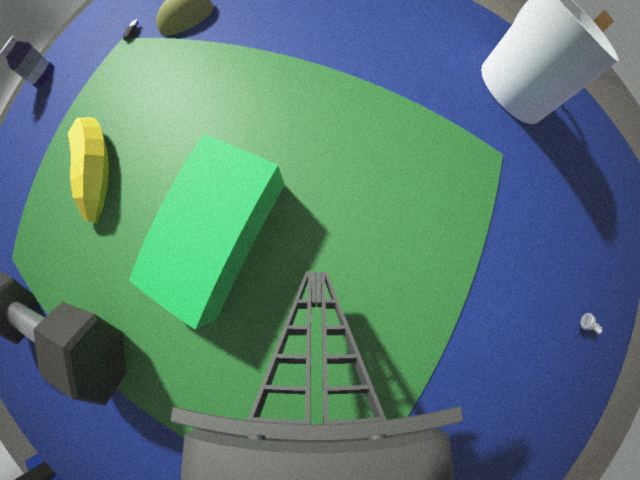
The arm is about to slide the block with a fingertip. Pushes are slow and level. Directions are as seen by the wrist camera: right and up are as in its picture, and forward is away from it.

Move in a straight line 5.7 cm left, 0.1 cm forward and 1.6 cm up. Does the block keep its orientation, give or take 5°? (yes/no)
no

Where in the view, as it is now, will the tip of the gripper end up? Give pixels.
(204, 241)

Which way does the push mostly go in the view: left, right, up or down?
left

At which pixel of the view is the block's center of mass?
(205, 229)

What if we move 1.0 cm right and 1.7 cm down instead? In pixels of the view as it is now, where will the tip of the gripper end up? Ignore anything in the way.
(338, 309)

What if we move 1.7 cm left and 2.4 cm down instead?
(281, 322)

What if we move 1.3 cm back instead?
(316, 278)
